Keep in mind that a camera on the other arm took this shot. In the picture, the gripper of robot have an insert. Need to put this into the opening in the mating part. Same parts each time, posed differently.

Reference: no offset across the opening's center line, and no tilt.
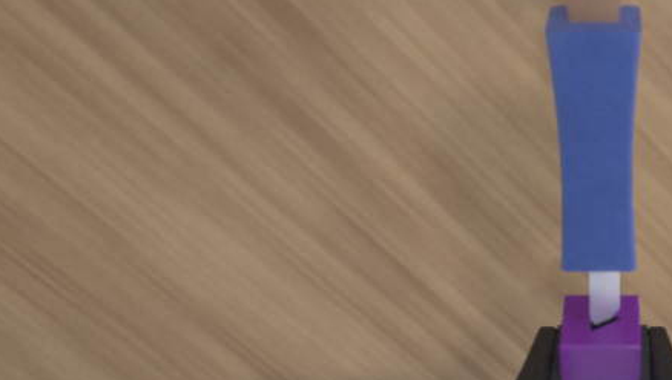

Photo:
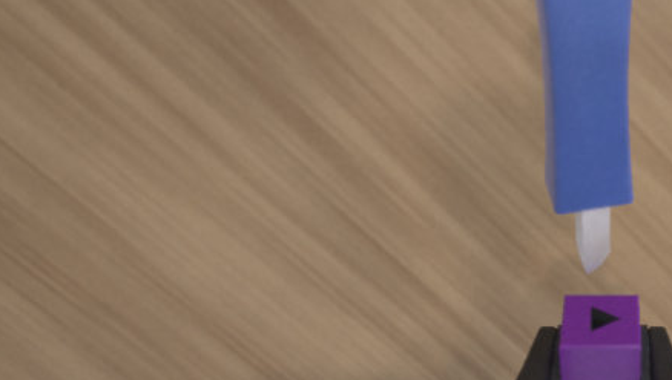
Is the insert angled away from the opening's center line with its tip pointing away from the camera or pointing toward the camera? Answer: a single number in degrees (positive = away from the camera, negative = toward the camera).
0.0
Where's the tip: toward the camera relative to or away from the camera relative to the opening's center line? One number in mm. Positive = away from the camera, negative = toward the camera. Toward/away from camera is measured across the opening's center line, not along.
0
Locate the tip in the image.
(590,267)
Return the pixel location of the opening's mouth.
(600,318)

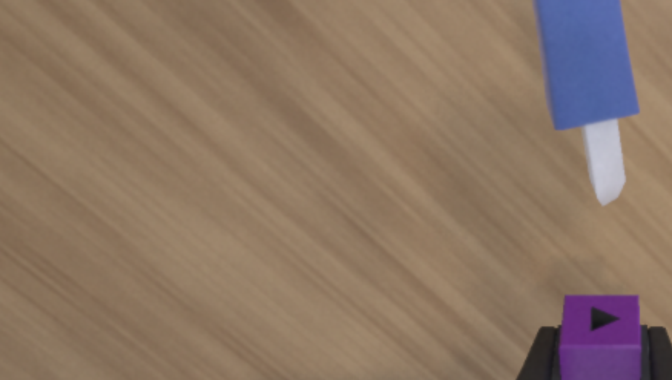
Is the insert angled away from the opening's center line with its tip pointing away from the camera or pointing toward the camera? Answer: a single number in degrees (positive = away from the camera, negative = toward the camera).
-3.0
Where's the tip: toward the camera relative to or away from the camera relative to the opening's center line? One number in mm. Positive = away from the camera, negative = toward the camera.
0
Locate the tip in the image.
(606,199)
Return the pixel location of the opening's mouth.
(600,318)

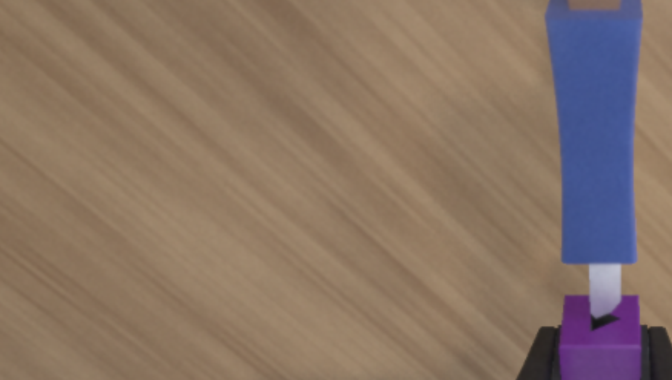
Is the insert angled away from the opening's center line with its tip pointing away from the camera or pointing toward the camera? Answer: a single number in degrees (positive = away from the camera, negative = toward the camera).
0.0
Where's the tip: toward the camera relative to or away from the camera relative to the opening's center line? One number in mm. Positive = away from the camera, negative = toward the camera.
0
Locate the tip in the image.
(601,311)
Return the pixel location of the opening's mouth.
(600,318)

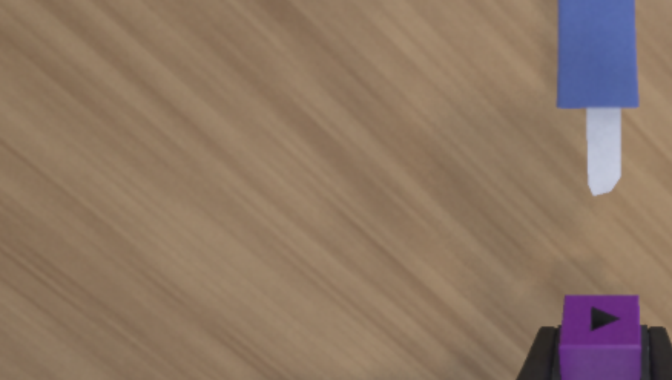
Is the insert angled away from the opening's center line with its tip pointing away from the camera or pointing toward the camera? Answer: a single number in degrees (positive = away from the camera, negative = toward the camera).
-9.6
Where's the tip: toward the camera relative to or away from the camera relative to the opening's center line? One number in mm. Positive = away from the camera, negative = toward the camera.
4
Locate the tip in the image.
(599,191)
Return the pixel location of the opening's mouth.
(600,318)

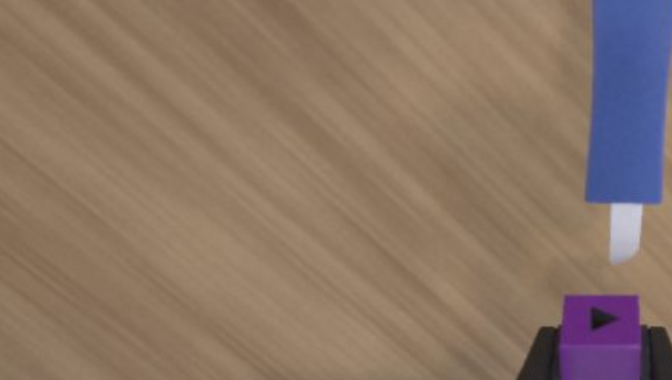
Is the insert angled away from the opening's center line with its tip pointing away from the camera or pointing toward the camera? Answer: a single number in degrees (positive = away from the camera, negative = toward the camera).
0.2
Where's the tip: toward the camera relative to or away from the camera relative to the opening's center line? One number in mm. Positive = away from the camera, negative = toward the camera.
3
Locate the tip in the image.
(618,259)
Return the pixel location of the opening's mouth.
(600,318)

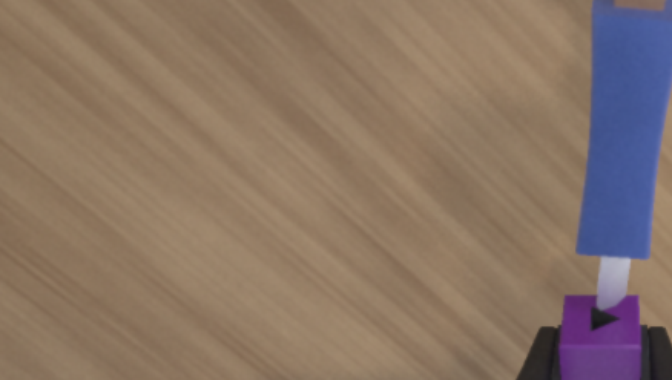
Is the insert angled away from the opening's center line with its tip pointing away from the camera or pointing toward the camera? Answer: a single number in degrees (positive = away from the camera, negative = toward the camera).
0.4
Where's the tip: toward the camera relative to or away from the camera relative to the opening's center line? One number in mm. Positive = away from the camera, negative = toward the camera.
2
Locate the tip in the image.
(605,304)
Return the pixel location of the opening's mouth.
(600,318)

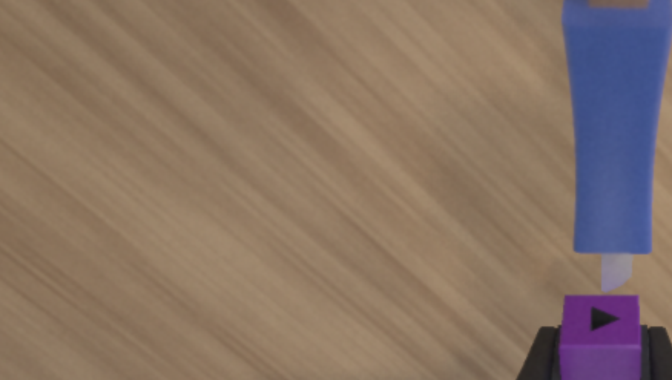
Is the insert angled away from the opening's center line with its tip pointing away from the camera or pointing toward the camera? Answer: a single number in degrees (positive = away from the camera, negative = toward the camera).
12.5
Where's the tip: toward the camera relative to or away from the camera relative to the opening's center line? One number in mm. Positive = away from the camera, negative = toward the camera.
1
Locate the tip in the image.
(611,284)
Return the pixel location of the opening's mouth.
(600,318)
